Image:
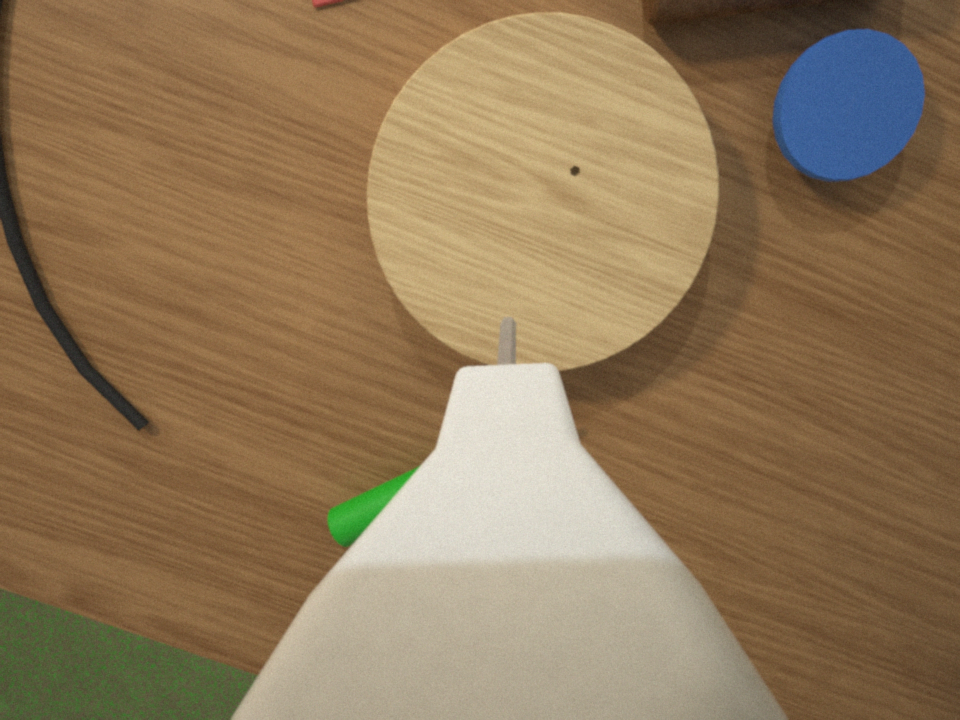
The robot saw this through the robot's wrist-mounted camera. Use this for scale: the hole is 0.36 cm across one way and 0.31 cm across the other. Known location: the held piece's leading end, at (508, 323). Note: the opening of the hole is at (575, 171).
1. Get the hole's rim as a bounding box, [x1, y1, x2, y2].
[570, 165, 580, 176]
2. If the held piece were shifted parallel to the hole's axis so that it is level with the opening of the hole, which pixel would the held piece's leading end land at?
(507, 254)
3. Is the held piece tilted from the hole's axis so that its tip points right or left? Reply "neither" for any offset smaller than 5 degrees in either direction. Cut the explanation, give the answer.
neither
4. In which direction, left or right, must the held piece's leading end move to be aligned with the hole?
Right
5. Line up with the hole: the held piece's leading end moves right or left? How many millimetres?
Right, 21.6 mm
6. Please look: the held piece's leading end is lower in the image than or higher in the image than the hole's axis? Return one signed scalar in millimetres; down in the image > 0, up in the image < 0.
27.0
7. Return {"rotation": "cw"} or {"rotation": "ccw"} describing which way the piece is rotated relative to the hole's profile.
{"rotation": "ccw"}
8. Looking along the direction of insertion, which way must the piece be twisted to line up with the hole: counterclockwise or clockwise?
clockwise
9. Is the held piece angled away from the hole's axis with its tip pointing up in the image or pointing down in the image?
Up
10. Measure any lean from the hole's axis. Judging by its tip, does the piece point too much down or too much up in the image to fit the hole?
up
